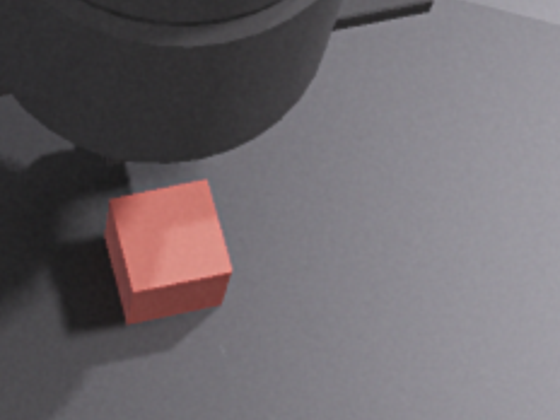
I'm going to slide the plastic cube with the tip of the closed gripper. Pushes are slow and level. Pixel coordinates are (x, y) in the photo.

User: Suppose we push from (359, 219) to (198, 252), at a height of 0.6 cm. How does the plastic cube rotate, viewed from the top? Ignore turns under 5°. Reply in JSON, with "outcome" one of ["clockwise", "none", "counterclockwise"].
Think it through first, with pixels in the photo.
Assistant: In the photo, it goes mostly left.
The center of mass is at (166, 253). Projected to the push's height, it's at (164, 261).
The push's line passes through the center of mass.
Pushing left, through the center of mass, slides it with almost no turn.
Answer: {"outcome": "none"}
